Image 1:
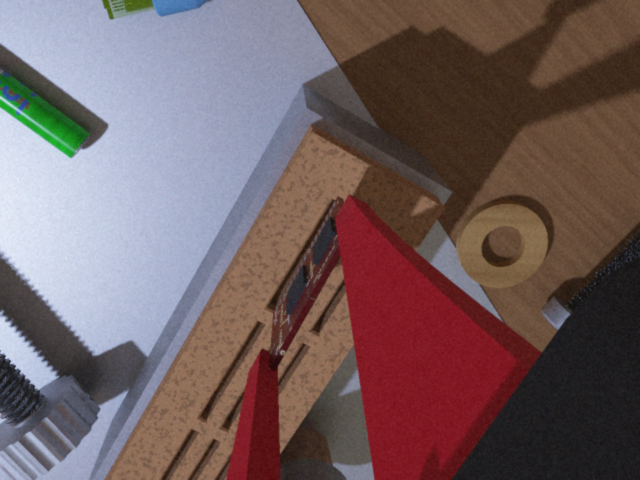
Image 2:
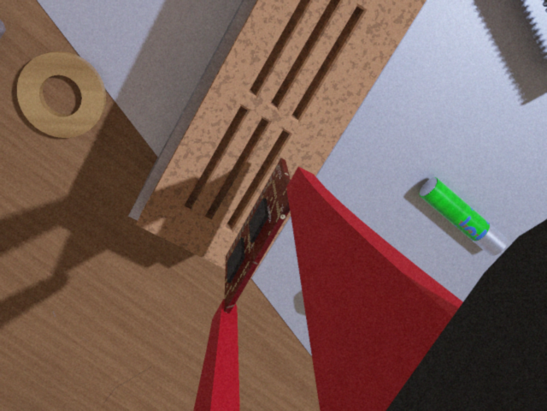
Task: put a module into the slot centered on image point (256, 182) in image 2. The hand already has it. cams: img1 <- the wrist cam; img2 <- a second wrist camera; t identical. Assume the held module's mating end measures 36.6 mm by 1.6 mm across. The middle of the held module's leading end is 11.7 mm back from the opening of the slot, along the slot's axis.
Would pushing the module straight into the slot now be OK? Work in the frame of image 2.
Not yet. Tilt the module's tail end 3° closer to the camera, pivoting on its leading end. Roll it 2° clockwise, as seen from its tail end. Shift the module 1.1 mm right and 4.8 mm closer to the camera. Then push it straight in.
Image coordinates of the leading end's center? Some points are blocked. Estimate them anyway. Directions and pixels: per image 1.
(307, 257)
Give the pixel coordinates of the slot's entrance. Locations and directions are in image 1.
(302, 257)
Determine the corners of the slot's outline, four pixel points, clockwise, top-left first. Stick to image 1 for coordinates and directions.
(333, 199), (341, 204), (274, 311), (266, 308)
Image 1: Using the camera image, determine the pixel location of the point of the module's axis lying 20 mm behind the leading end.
(308, 284)
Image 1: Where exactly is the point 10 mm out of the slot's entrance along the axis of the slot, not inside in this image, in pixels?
(303, 271)
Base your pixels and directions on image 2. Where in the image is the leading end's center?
(254, 209)
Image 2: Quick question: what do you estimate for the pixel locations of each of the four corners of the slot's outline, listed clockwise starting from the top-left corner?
(282, 130), (289, 134), (231, 231), (224, 227)
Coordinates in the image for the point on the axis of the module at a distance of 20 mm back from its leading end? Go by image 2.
(256, 238)
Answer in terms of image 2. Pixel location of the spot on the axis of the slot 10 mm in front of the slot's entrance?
(257, 192)
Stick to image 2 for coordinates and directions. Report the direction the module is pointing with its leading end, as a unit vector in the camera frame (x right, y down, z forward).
[-0.06, -0.40, 0.92]
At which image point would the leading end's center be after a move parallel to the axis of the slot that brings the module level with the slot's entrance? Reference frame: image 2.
(253, 196)
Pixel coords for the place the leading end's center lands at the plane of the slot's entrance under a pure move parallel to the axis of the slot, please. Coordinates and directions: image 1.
(305, 241)
